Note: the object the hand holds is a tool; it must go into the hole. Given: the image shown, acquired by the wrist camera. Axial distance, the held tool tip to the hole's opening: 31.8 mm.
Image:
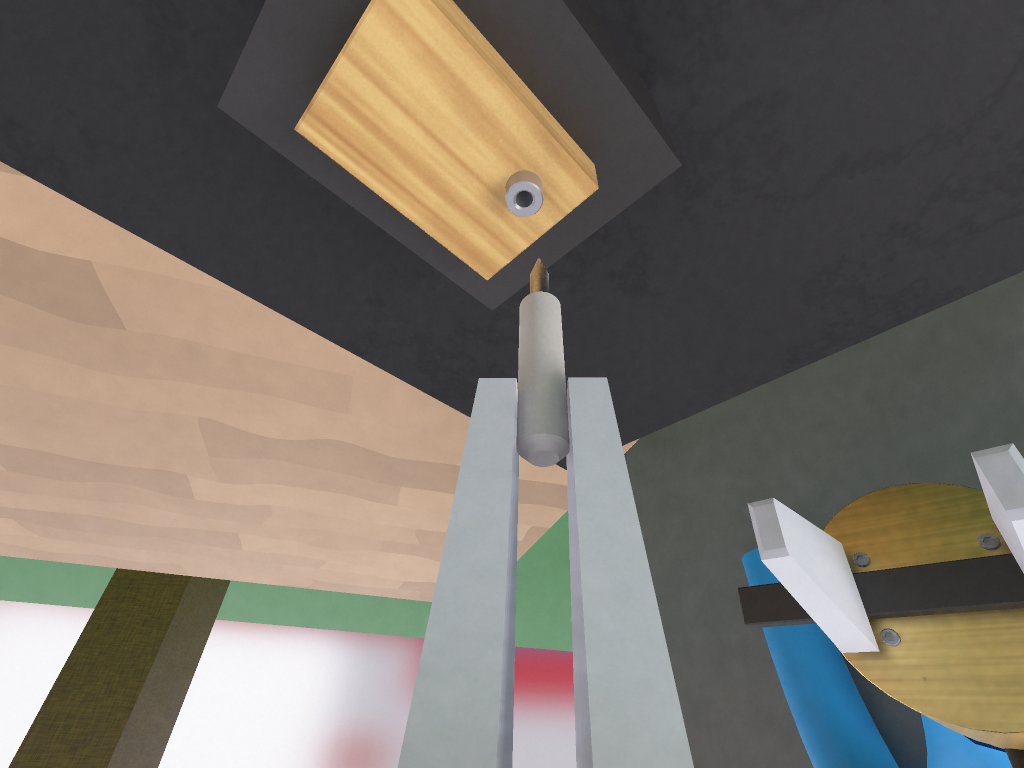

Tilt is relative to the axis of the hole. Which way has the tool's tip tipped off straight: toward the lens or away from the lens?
Away from the lens, by 2°.
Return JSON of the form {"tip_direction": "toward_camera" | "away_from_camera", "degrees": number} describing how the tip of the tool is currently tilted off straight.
{"tip_direction": "away_from_camera", "degrees": 2}
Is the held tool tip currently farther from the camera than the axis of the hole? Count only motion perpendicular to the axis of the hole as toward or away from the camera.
no
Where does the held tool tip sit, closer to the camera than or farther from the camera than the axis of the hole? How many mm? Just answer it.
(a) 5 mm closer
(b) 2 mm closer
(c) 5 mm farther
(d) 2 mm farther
b
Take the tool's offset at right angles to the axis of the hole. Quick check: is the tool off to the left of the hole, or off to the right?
It's off to the right.
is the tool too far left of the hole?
no
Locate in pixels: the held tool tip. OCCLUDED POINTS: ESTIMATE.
(539, 259)
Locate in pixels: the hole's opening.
(524, 200)
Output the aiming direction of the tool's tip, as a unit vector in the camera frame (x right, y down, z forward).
[0.03, -0.75, 0.66]
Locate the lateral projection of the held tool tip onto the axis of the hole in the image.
(523, 265)
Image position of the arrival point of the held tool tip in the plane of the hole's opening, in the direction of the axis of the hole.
(537, 194)
